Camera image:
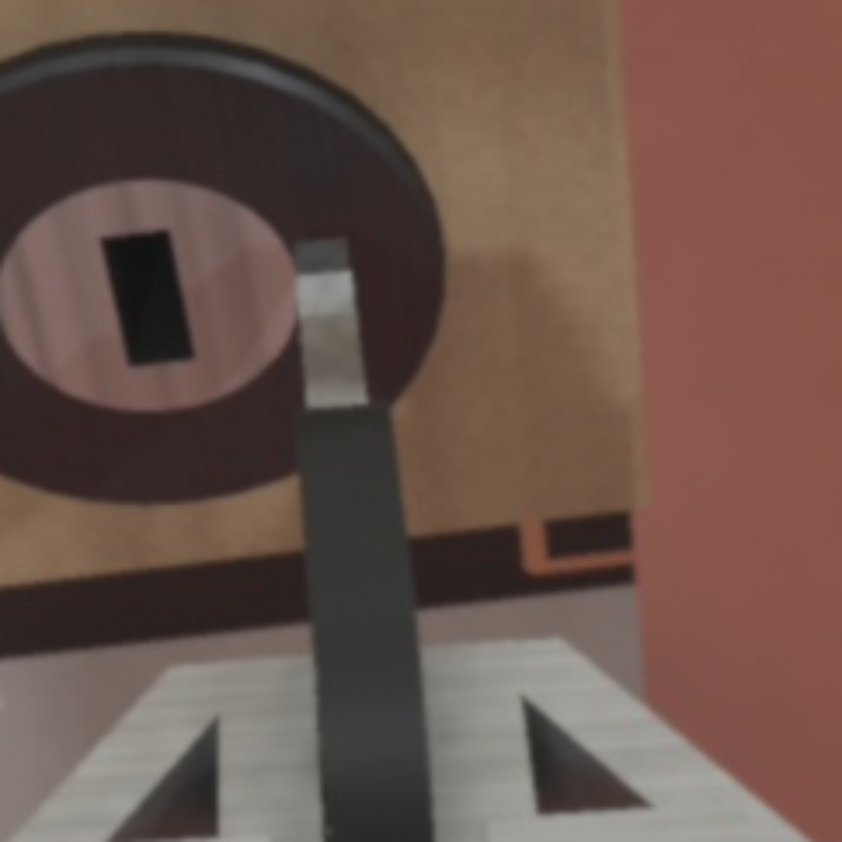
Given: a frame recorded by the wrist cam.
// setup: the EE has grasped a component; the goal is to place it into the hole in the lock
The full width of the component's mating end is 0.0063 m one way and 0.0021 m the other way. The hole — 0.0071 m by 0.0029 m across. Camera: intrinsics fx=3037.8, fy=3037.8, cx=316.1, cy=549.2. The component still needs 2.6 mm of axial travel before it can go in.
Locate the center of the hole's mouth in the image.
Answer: [148, 299]
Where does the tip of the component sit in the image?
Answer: [321, 261]
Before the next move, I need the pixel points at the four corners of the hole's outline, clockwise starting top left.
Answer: [98, 236], [169, 227], [196, 359], [128, 367]
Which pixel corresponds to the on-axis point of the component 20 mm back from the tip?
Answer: [352, 568]
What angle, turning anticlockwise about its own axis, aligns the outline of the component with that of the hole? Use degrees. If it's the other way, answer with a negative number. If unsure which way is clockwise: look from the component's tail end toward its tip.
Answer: +3.6
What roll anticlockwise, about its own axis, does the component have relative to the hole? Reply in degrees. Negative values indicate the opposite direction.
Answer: -3.6
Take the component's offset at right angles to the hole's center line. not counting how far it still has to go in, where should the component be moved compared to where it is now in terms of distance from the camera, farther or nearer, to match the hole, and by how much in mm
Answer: farther, 3.8 mm
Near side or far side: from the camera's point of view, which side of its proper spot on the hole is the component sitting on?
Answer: Near side
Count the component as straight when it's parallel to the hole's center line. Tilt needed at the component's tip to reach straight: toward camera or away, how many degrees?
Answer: Toward, 8.3°
